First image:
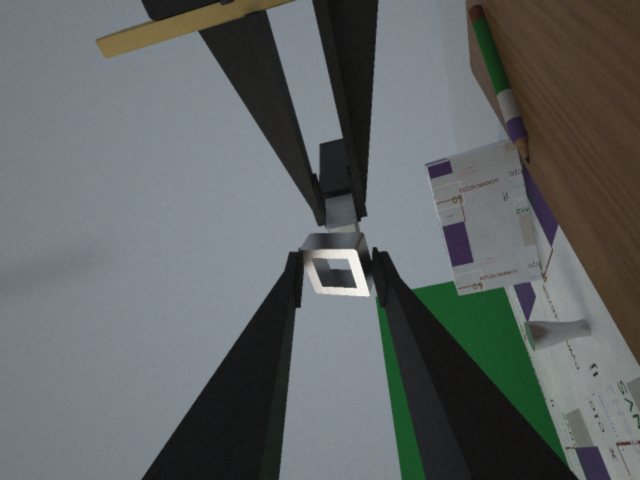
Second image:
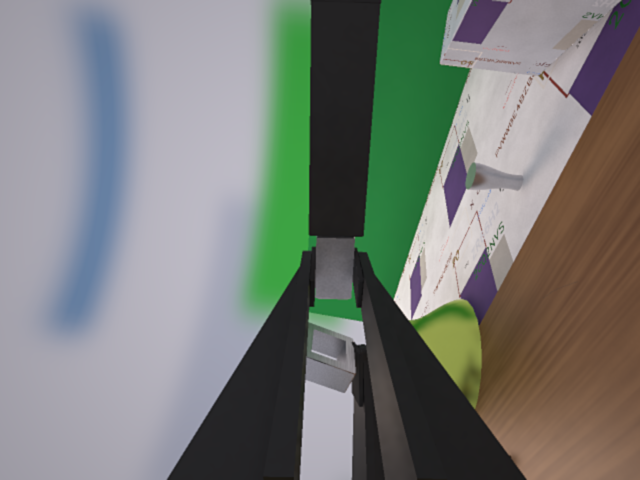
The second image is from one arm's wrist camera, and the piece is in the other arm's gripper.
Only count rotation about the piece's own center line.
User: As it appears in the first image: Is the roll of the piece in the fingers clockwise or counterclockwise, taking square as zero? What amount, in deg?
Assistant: counterclockwise, 17°

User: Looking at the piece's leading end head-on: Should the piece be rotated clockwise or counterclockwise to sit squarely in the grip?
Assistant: counterclockwise

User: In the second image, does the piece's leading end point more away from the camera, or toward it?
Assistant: toward

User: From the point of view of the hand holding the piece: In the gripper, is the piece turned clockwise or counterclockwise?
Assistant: counterclockwise

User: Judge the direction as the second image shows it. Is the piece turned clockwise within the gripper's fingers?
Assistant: yes
